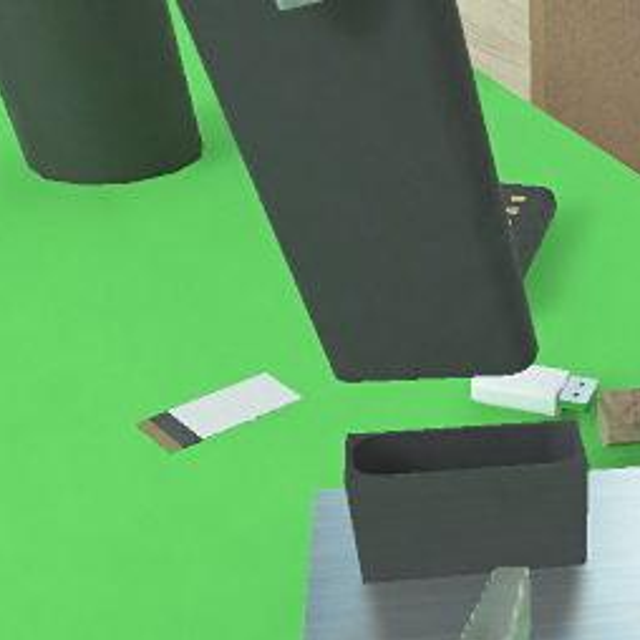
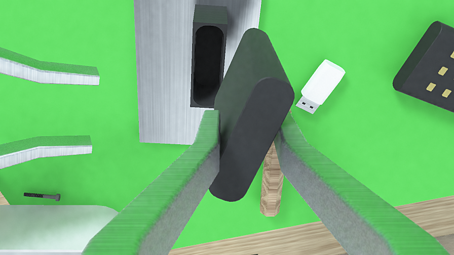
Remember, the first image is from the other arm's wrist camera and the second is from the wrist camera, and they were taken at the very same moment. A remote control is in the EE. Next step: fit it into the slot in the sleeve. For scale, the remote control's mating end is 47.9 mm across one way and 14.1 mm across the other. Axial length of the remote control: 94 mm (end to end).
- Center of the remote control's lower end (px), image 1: (435, 362)
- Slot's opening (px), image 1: (465, 448)
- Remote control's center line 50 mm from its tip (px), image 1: (359, 133)
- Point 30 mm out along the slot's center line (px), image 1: (456, 322)
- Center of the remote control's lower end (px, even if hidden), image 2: (241, 71)
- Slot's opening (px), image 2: (207, 68)
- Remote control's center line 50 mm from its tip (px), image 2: (244, 101)
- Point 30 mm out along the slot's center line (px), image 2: (206, 94)
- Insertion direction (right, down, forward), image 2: [-0.02, -0.55, 0.83]
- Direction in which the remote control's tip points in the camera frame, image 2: [0.00, -0.38, 0.93]
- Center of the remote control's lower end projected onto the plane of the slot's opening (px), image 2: (240, 61)
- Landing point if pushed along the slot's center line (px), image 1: (439, 407)
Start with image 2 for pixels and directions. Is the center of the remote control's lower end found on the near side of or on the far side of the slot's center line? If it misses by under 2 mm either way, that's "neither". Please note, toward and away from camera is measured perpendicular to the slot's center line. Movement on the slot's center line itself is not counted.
Near side
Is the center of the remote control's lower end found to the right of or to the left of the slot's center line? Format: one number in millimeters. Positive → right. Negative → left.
18.1
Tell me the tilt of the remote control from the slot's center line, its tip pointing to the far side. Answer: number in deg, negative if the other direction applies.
12
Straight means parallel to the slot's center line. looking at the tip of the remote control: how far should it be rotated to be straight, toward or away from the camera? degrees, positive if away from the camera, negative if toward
-12°
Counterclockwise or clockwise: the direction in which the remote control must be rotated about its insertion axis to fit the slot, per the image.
counterclockwise
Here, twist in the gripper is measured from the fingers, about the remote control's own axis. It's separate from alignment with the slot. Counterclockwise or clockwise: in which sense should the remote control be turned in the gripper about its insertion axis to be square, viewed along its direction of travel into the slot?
Counterclockwise
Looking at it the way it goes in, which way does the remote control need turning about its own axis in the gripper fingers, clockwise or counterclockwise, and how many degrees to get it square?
23° counterclockwise
